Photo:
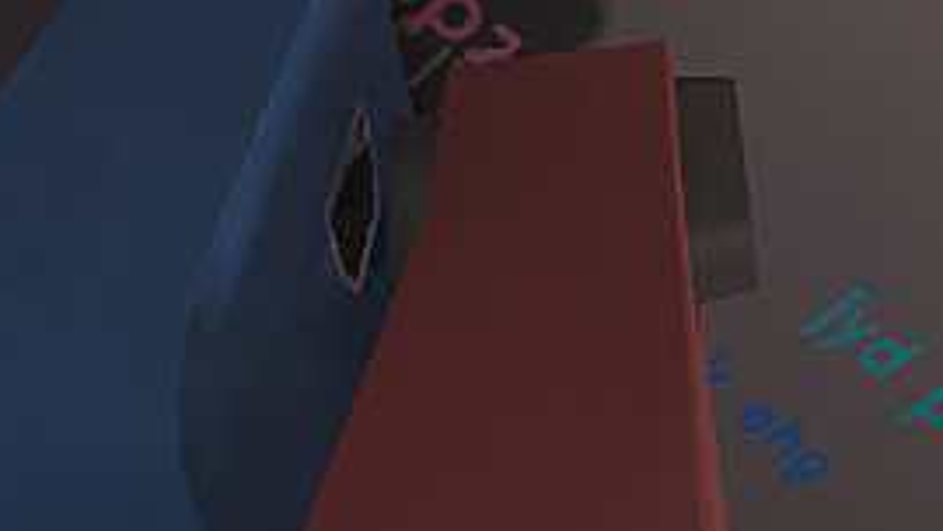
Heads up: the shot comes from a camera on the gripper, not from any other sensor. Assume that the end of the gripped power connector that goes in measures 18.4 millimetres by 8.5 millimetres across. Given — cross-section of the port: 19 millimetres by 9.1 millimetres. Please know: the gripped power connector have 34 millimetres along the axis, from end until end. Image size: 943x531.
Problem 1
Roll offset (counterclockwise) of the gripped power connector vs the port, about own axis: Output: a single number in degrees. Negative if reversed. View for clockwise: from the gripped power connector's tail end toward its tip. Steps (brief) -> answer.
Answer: Across its tip, its midline runs from [394, 304] to [400, 144]
Matched to the port, that would run from [384, 277] to [409, 171]
So it's rolled about 24° counterclockwise
So: 24
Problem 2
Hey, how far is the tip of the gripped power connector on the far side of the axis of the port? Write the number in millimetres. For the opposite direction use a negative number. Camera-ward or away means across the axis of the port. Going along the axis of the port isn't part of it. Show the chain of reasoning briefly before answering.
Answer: Tip at [397, 221], port at [356, 203]
Gap along the axis ≈ 2.9 mm
Pushed straight in, it lands at [368, 224]
Its miss has a component of 10.1 px to the far side
Scale that way ≈ 2.48 px/mm
Offset = 10.1 / 2.48 = 4.1 mm
So: 4.1
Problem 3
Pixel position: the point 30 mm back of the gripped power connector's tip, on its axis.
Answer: [705, 186]
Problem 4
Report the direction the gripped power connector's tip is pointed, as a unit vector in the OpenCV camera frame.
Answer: [-0.99, 0.12, 0.10]
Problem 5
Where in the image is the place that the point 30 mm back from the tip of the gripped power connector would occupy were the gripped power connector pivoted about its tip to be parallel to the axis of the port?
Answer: [705, 186]
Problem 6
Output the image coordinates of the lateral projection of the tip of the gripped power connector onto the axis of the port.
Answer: [385, 199]
